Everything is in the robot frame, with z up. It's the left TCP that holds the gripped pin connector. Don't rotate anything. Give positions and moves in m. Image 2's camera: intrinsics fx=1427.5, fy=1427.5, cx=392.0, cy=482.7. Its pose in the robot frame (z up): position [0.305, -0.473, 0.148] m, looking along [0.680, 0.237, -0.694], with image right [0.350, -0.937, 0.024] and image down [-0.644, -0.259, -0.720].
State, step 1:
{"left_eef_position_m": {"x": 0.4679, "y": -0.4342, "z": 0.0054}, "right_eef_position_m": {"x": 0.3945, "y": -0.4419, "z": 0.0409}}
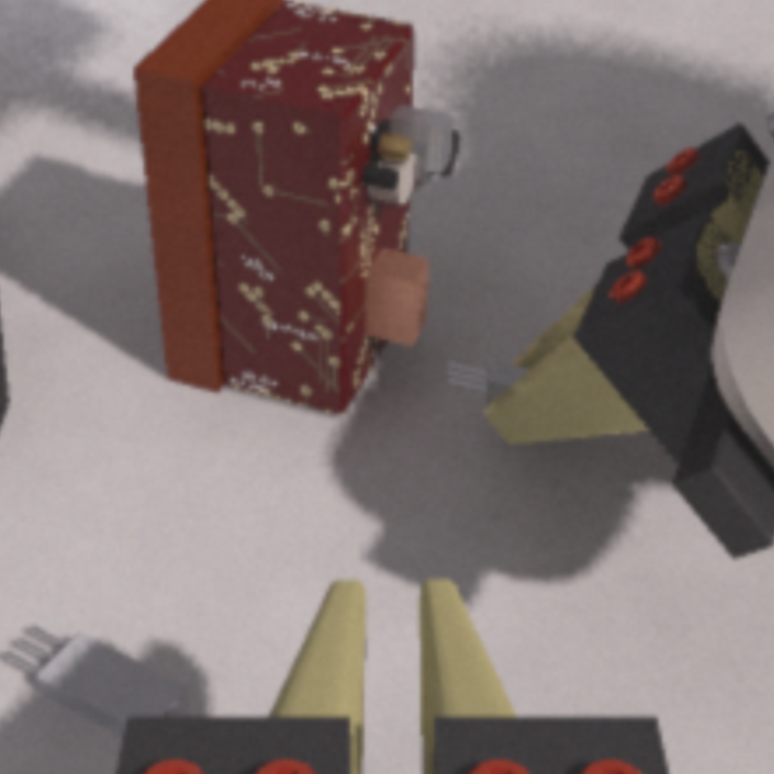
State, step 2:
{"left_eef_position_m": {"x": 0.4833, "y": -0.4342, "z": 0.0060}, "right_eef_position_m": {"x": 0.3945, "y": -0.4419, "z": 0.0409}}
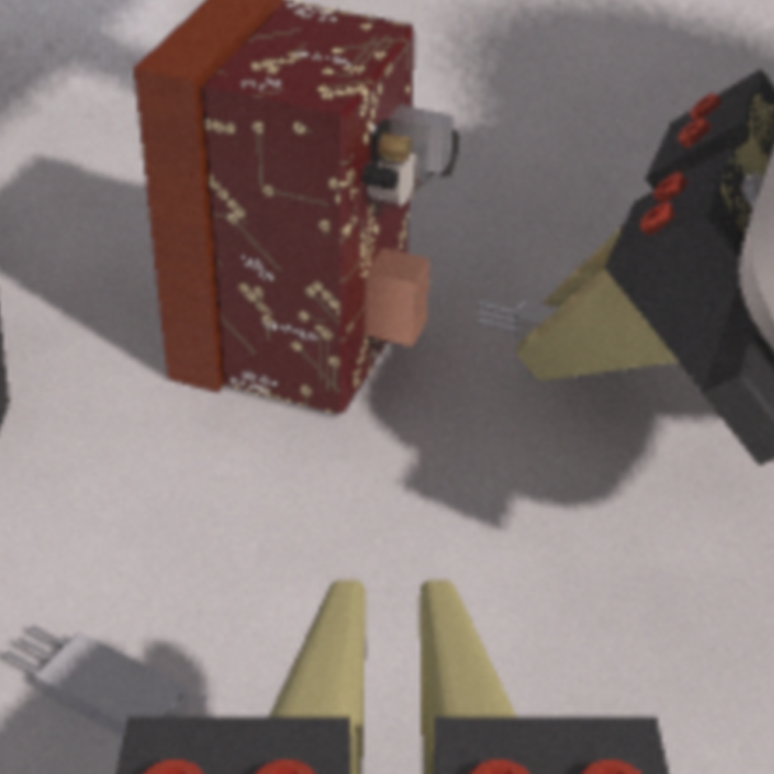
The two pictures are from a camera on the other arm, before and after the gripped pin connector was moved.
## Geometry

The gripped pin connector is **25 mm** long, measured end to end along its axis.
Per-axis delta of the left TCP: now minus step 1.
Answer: {"x": 0.0154, "y": 0.0000, "z": 0.0006}

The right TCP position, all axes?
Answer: {"x": 0.3945, "y": -0.4419, "z": 0.0409}
